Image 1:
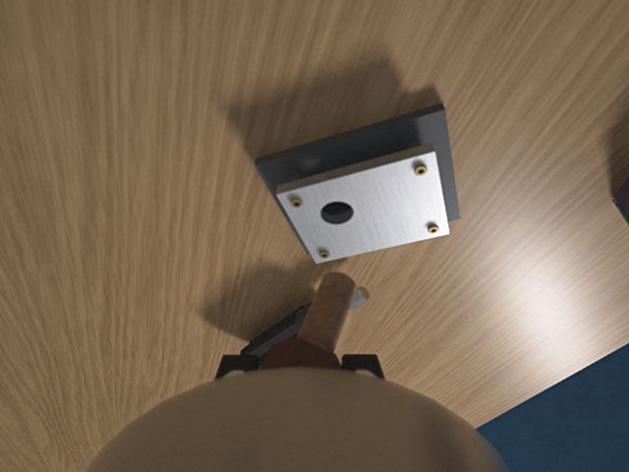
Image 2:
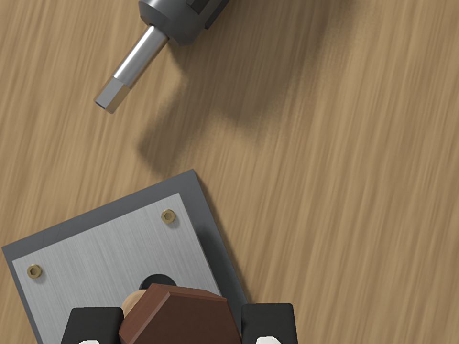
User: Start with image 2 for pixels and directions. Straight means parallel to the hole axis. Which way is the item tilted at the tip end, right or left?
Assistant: Left
